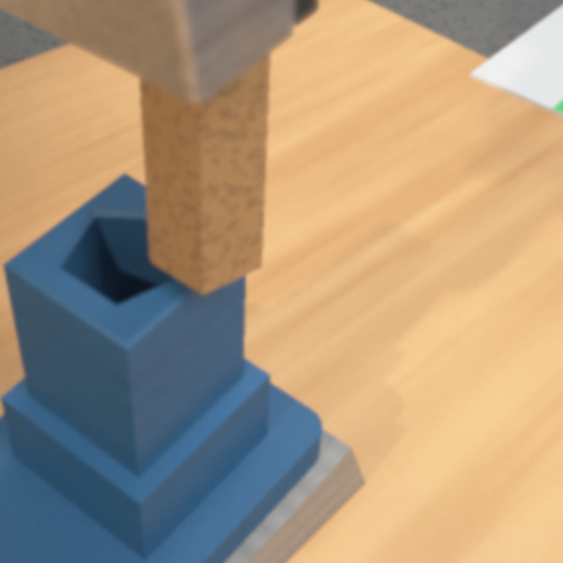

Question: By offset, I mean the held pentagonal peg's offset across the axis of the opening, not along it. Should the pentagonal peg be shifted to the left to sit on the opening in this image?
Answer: Yes
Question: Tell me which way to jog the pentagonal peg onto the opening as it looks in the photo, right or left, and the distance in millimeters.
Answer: Left, 7.3 millimeters
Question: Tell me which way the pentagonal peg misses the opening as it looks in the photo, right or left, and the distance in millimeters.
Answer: Right, 7.3 millimeters
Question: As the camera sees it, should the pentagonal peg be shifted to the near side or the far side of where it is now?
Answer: the far side
